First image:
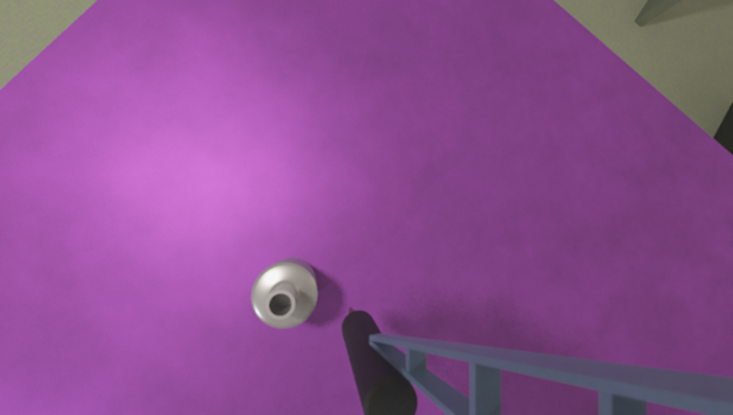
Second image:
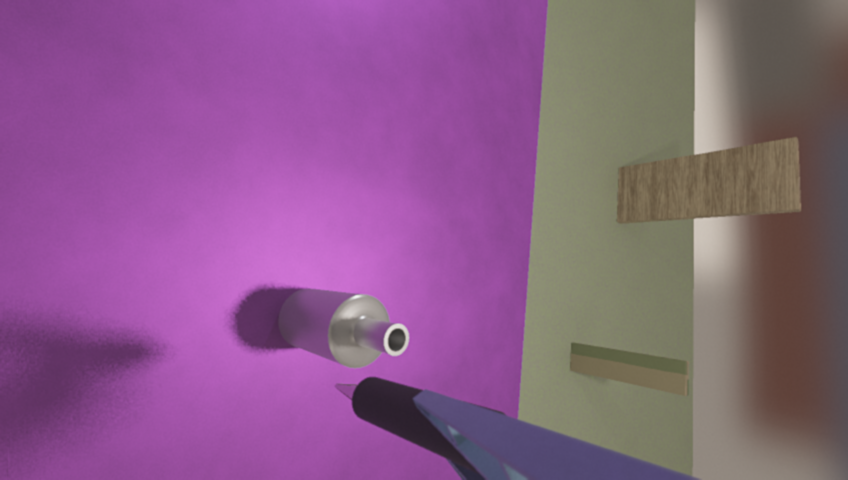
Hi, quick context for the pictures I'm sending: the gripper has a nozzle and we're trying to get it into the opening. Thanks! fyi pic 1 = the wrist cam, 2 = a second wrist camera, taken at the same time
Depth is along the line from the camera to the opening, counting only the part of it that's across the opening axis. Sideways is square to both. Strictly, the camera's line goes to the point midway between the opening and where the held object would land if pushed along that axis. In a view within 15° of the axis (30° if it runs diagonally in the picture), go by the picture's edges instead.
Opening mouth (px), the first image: (280, 304)
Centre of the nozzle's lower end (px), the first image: (350, 308)
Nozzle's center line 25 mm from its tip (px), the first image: (358, 327)
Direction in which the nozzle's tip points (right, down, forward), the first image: [-0.17, 0.00, 0.99]
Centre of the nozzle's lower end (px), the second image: (336, 385)
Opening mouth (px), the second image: (396, 339)
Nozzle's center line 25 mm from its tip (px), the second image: (369, 397)
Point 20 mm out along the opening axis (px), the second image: (427, 347)
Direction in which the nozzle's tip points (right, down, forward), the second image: [-0.63, 0.13, 0.77]
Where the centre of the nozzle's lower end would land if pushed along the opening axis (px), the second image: (334, 384)
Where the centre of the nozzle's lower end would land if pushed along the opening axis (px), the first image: (350, 308)

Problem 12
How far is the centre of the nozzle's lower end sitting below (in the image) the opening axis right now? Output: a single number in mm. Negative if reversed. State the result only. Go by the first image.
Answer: 2.7

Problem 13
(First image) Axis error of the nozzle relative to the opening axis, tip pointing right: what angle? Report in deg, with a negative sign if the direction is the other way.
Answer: 0

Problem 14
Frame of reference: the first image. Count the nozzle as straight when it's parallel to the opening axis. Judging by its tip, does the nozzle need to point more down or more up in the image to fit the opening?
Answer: down

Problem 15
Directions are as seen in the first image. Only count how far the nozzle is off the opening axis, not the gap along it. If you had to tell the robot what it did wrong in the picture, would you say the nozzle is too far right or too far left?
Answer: I'd say it's too far right.

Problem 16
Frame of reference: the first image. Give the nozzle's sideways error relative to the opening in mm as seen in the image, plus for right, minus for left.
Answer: +33.5 mm

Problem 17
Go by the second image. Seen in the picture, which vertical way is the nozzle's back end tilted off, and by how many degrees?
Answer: Up, 3°
